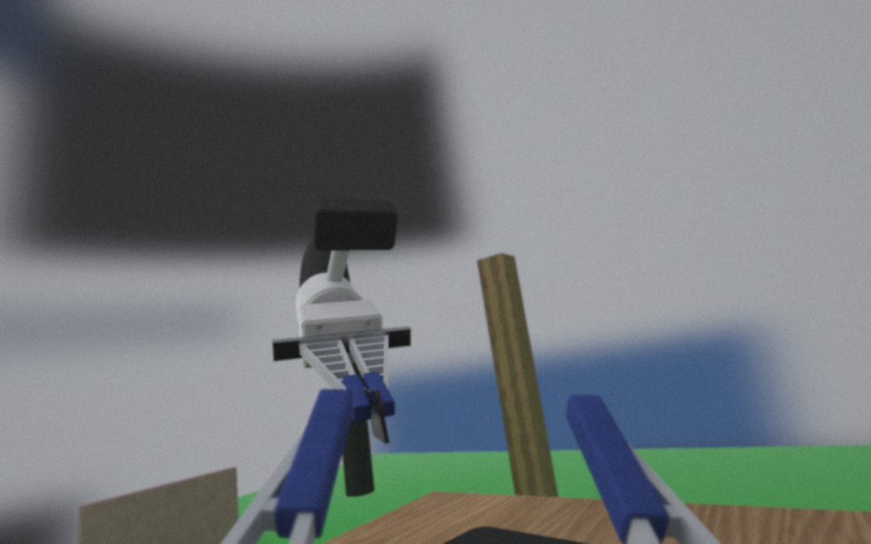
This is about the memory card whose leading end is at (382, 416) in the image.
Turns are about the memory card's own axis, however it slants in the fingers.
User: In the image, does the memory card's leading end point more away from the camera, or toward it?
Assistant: toward
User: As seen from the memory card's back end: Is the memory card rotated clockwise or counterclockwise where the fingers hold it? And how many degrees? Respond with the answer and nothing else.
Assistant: clockwise, 6°
